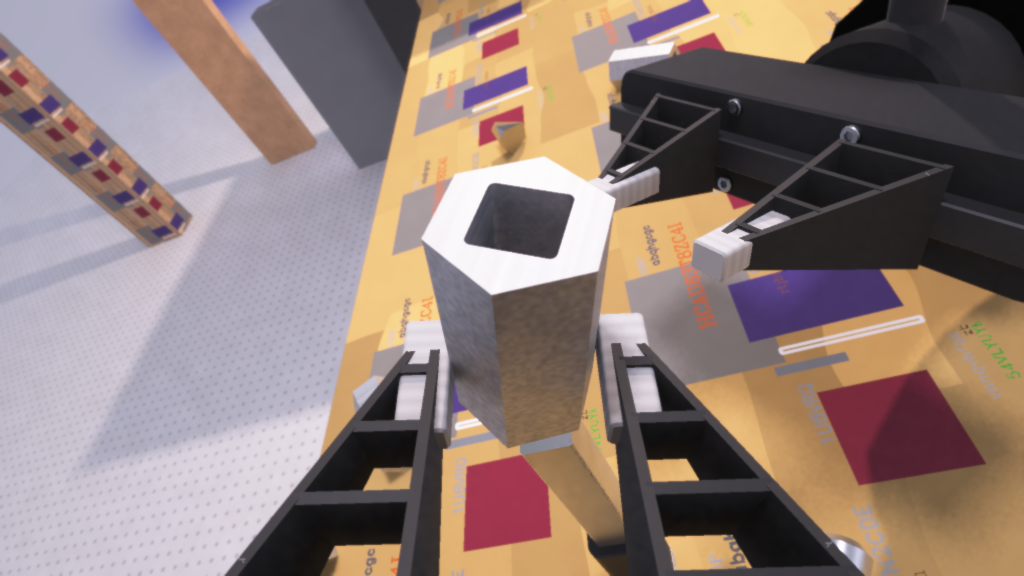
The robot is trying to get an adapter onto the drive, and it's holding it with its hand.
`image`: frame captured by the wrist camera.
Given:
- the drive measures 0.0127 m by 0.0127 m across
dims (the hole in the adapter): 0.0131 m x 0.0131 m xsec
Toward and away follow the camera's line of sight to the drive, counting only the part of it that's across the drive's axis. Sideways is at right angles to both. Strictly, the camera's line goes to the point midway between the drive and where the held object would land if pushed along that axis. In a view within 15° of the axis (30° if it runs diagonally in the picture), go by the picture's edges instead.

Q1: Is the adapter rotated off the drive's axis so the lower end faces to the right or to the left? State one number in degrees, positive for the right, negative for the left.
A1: -15.5
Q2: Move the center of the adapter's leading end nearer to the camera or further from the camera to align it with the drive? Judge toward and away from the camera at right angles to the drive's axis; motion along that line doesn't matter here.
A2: further
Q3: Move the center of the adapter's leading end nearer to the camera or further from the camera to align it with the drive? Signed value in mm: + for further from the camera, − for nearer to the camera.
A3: +5
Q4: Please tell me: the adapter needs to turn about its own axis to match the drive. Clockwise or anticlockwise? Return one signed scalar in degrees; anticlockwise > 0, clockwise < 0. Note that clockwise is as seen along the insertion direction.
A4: +16.6
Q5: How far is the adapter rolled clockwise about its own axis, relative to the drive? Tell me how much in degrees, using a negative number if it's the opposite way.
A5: +16.6
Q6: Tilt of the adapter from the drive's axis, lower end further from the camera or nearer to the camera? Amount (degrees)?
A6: further, 13.1 degrees
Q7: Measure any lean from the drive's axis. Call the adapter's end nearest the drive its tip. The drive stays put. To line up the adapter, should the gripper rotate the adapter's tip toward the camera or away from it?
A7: Rotate the tip 13.1° toward the camera.
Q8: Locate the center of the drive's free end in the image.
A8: [544, 425]
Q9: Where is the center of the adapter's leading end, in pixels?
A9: [526, 385]
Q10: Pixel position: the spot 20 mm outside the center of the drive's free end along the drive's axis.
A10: [513, 381]
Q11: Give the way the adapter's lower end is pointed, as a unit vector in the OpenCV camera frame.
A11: [0.04, 0.63, 0.77]
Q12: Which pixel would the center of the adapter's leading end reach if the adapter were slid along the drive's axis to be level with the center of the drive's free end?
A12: [562, 437]
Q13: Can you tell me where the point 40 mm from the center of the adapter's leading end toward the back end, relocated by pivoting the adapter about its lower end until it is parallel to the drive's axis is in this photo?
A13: [433, 251]
